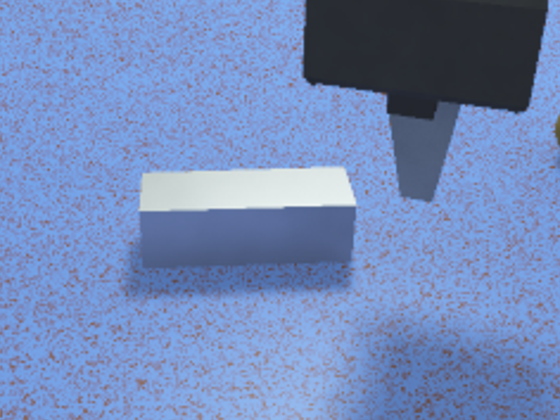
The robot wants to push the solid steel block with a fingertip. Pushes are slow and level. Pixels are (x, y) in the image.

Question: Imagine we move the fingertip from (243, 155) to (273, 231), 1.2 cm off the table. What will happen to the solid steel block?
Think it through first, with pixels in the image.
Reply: In the image, it goes mostly down.
The center of mass is at (245, 216).
The push's line passes right of the center of mass.
Pushing down, right of the center of mass, turns it clockwise.
Answer: It slides, and turns clockwise by about 25° (seen from above).
